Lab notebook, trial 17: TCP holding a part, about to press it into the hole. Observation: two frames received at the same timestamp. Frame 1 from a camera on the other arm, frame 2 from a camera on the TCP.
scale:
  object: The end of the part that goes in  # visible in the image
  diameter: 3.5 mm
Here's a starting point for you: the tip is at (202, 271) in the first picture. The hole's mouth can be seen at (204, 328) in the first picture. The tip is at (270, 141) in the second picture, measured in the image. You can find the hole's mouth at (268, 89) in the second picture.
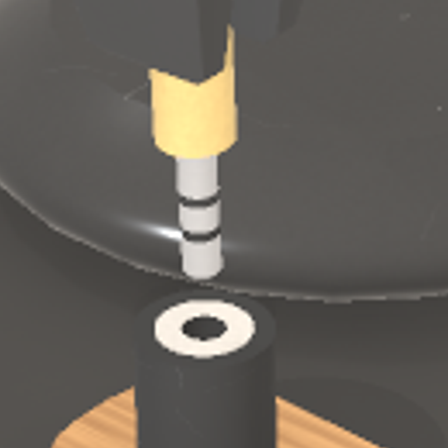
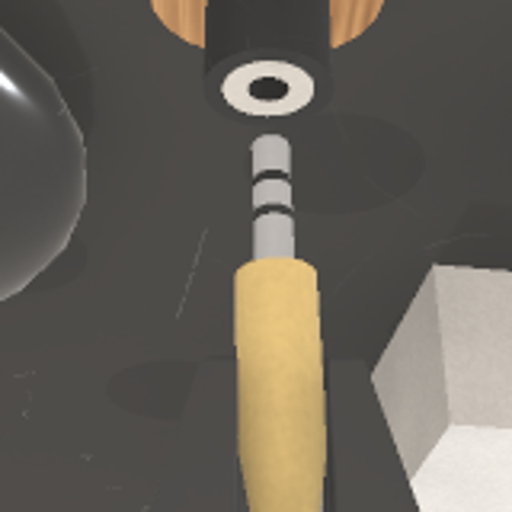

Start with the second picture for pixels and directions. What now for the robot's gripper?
It's lined up and straight, so slide it straight in.

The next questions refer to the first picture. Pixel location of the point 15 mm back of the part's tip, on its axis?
(194, 126)

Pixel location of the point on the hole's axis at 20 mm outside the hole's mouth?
(200, 135)

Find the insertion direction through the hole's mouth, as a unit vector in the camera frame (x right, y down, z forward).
[0.03, 0.86, 0.50]

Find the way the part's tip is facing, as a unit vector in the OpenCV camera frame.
[0.06, 0.86, 0.51]

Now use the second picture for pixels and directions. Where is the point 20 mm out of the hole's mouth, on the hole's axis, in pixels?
(269, 275)

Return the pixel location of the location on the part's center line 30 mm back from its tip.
(283, 464)

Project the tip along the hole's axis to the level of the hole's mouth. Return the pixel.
(269, 88)

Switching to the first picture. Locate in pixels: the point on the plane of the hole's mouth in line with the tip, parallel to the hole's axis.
(203, 329)
